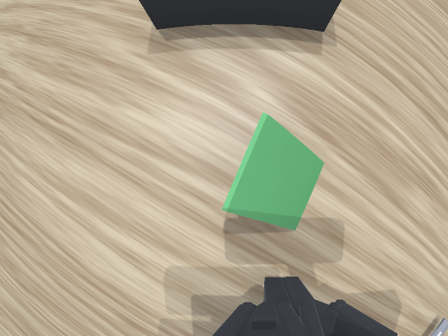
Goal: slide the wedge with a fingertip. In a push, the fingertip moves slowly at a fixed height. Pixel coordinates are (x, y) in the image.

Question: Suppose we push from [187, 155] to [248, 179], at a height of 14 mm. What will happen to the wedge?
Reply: It slides, and turns counterclockwise by about 20° (seen from above).
